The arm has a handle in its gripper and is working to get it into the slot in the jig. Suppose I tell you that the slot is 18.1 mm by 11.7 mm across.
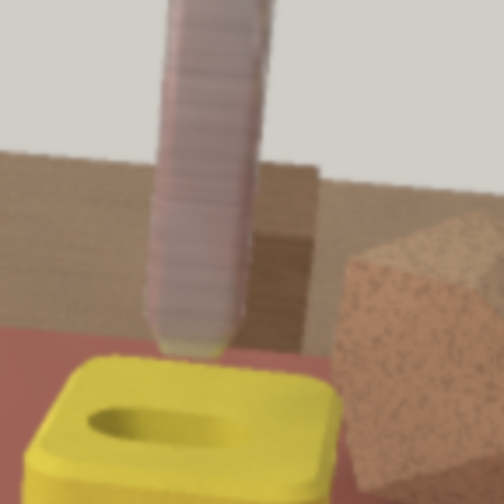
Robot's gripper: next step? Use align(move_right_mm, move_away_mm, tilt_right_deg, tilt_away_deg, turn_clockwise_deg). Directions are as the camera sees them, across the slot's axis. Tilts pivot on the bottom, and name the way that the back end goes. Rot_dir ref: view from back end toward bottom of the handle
align(-1.6, 0.9, 0, 0, 0)
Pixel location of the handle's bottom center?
(190, 354)
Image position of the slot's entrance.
(168, 427)
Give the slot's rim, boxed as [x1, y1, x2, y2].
[87, 407, 249, 448]
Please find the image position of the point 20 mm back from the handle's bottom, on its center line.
(207, 161)
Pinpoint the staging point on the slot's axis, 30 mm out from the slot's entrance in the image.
(194, 143)
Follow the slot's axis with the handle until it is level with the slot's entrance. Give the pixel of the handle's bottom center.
(183, 431)
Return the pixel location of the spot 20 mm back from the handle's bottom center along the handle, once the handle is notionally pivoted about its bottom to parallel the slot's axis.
(208, 161)
